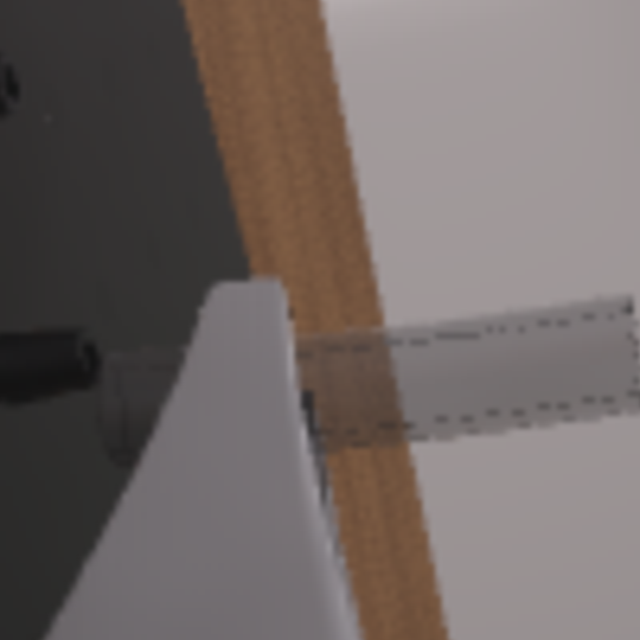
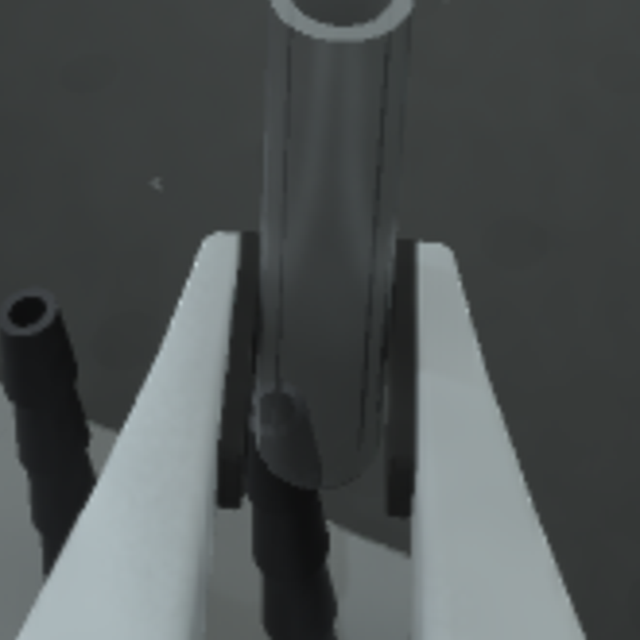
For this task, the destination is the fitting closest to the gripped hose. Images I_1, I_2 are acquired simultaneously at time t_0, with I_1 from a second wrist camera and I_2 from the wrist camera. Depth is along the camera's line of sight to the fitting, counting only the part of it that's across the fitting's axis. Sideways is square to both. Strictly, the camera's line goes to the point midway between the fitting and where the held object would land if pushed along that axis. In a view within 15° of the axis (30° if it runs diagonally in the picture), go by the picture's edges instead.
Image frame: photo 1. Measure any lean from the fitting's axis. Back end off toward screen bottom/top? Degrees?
Toward screen bottom, 4.8°
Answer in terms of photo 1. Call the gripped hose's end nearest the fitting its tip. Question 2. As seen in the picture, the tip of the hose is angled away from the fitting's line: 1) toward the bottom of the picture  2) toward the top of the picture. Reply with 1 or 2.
2
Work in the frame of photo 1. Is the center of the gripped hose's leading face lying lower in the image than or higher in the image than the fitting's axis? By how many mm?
lower, 4.2 mm
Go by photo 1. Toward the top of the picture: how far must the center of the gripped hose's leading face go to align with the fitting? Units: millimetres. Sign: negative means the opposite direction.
4.2
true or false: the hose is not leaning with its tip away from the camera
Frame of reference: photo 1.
true
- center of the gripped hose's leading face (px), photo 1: (111, 410)
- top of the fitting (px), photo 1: (91, 357)
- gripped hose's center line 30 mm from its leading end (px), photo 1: (519, 369)
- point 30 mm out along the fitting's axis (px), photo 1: (491, 281)
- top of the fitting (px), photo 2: (274, 409)
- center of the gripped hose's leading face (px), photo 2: (318, 435)
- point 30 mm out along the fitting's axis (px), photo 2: (232, 78)
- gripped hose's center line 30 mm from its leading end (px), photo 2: (336, 100)
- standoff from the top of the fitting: 0.6 mm
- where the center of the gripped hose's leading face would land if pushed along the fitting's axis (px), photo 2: (318, 440)
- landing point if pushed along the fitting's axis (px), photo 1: (104, 411)
